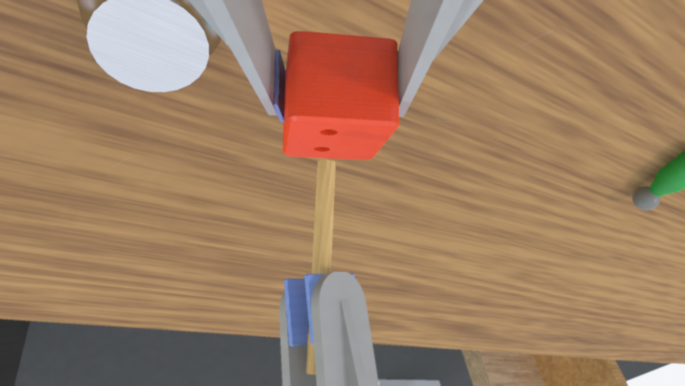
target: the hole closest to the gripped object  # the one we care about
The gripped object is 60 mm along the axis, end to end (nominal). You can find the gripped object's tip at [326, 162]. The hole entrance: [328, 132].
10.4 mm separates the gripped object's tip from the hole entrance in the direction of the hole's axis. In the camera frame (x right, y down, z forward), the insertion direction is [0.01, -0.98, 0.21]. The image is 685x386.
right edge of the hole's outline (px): [337, 132]

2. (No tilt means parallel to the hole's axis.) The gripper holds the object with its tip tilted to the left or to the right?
The tip is tilted to the right.

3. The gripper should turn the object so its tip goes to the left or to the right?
So the tip goes to the left.

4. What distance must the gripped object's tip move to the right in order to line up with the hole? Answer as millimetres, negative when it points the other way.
+0.5
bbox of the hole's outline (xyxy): [319, 129, 337, 135]
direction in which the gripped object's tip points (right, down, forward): [0.04, -0.97, 0.25]

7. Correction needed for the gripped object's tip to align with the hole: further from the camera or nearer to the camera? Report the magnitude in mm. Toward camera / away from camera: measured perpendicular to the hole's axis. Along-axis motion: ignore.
2.7 mm further

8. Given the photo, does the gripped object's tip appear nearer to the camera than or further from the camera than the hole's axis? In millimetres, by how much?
2.7 mm nearer
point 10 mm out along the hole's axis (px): [328, 163]
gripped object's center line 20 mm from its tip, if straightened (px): [326, 228]
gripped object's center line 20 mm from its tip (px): [323, 228]
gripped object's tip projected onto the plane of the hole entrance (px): [327, 129]
